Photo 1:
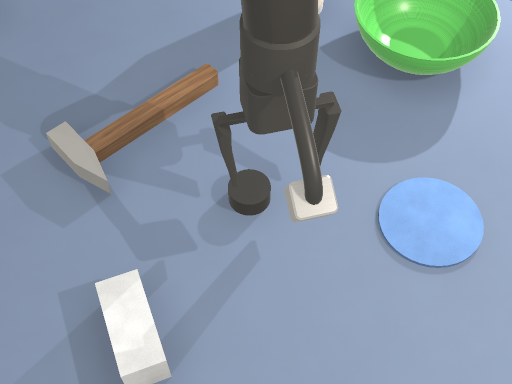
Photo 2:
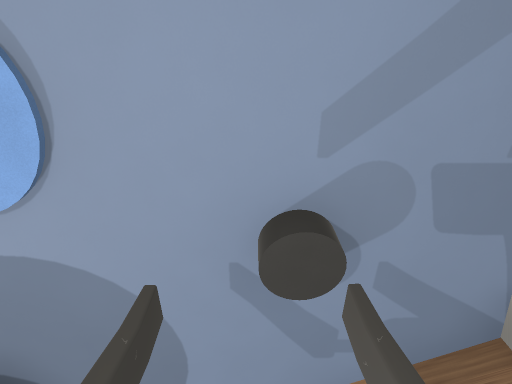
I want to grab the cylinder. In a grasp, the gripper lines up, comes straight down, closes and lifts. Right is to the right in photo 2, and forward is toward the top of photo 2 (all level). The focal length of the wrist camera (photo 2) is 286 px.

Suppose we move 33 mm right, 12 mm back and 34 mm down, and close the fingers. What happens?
It's held firmly, and lifts cleanly.

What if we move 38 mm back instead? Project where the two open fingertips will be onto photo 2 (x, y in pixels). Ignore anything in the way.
[172, 359] and [333, 358]
